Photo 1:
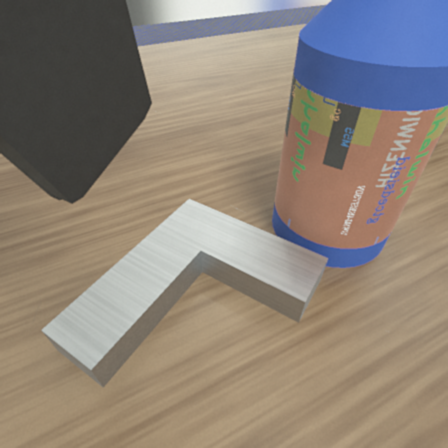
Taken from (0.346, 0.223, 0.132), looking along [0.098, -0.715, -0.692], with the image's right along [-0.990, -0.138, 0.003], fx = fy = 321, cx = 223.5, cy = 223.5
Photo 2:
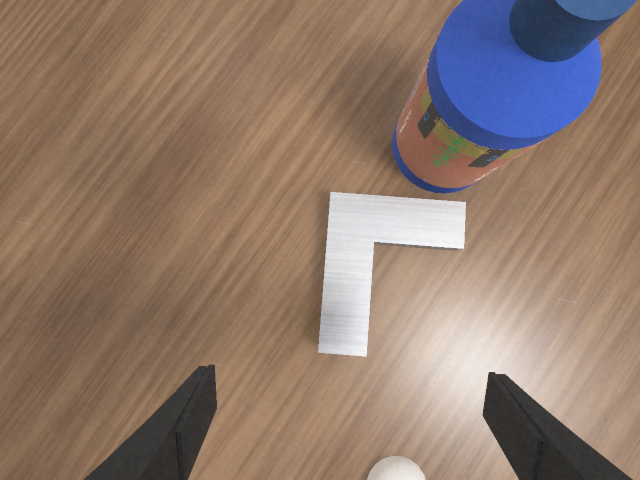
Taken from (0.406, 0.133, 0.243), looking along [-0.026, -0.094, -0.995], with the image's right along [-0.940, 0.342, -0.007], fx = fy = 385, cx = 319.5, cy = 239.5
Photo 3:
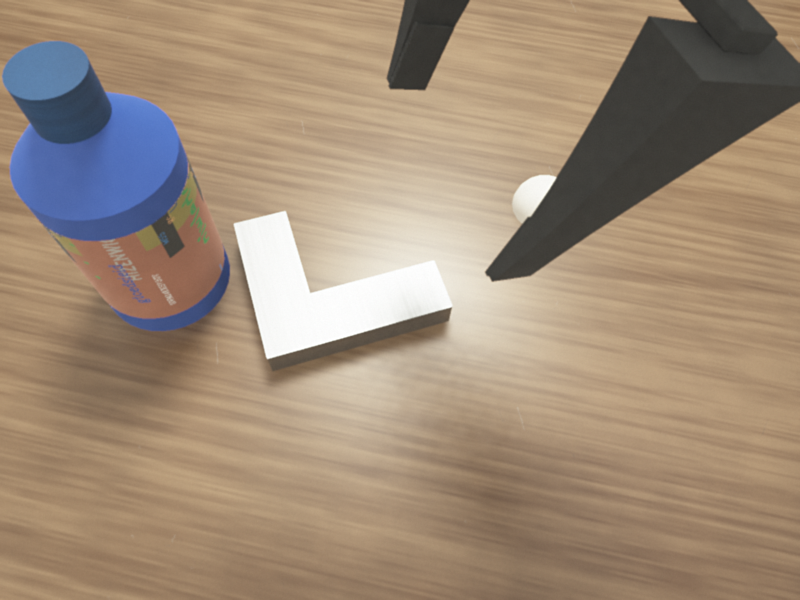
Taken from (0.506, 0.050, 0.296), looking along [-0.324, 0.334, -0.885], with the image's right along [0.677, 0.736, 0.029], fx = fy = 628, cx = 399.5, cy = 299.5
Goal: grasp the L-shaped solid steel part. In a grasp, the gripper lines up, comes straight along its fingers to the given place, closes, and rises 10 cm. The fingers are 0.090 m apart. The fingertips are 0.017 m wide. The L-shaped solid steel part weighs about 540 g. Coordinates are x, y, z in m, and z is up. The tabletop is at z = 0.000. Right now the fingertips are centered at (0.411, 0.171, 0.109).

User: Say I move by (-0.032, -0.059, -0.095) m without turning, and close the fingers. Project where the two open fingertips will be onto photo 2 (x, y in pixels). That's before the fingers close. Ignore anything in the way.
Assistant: (278, 226) and (429, 230)

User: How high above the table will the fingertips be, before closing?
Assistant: 0.014 m

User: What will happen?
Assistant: A finger hits the L-shaped solid steel part on the way in.

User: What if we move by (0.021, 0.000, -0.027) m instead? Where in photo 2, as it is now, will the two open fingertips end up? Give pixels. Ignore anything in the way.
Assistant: (186, 385) and (408, 391)

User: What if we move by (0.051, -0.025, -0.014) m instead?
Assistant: (75, 359) and (315, 365)

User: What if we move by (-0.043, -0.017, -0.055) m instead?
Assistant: (320, 289) and (506, 294)
